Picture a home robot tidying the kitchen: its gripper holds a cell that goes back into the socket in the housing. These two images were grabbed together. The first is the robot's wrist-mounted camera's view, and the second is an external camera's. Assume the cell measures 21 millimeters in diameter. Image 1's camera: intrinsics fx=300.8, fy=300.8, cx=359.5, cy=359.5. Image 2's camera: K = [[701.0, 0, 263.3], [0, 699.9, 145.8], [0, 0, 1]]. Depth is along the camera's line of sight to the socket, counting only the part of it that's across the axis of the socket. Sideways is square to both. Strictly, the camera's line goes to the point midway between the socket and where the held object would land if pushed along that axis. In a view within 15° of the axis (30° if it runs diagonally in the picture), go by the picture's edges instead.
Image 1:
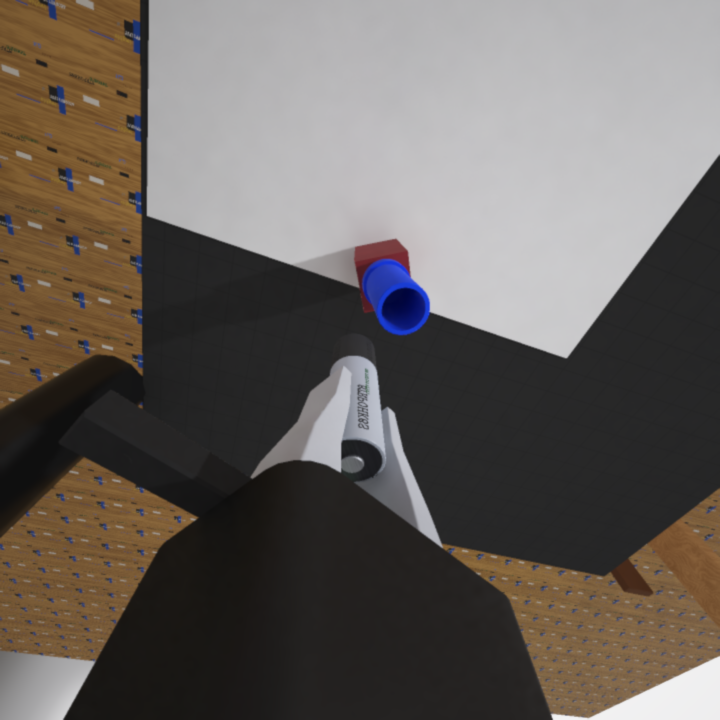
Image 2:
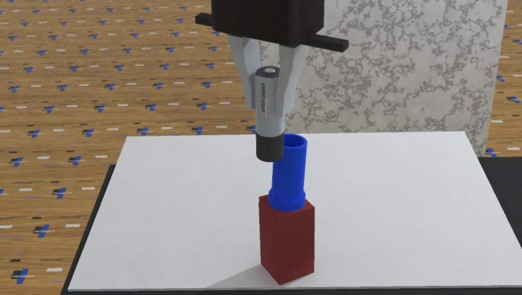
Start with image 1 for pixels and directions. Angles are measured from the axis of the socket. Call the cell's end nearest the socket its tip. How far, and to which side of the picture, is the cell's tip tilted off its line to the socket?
5° to the right
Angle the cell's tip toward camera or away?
away
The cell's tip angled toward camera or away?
toward
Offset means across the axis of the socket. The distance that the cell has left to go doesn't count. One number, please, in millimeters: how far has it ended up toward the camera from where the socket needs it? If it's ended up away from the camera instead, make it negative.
-11 mm
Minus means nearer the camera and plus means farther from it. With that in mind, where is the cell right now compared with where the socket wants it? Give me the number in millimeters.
+11 mm
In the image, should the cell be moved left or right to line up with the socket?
Right
